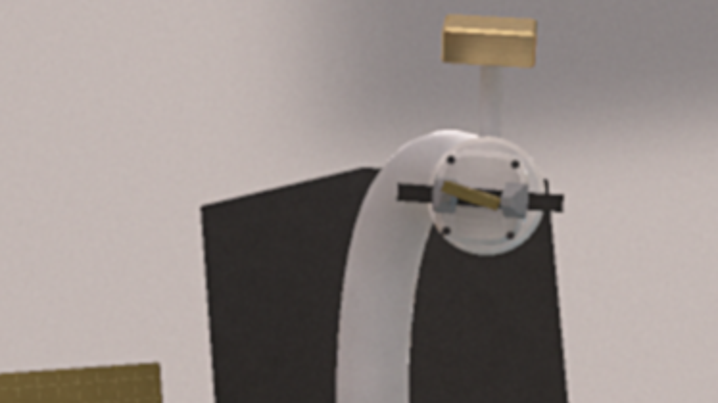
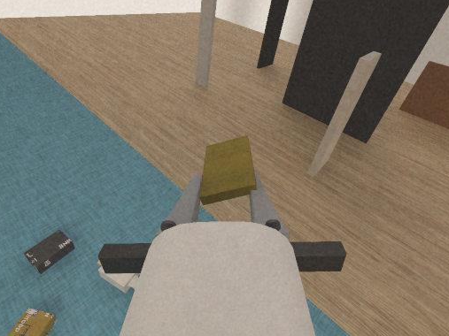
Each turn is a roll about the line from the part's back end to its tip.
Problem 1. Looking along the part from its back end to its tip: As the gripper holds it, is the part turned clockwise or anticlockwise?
anticlockwise
